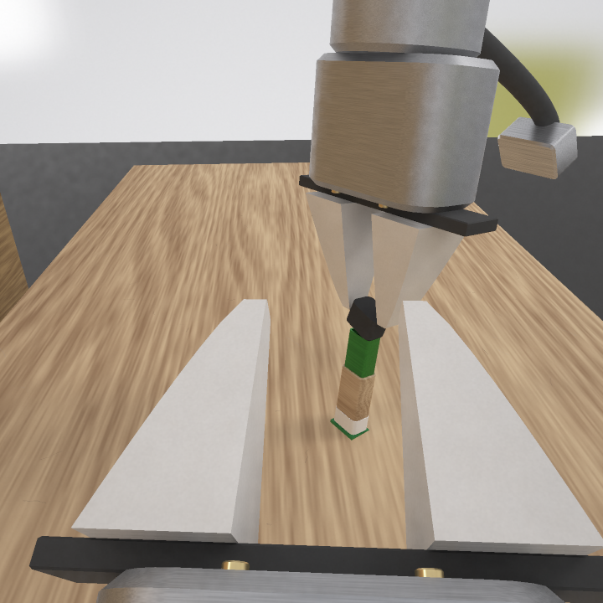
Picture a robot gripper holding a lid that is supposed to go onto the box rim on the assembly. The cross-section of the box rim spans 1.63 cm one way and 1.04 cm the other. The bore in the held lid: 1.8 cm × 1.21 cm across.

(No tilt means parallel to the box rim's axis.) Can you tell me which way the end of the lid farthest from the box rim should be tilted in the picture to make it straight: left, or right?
Left
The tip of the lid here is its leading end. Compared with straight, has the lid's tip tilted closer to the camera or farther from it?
Farther from the camera.
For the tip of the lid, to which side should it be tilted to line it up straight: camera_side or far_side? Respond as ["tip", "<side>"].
["tip", "camera_side"]
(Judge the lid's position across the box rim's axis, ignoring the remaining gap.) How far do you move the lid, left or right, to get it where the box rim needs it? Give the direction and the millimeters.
0.9 mm right
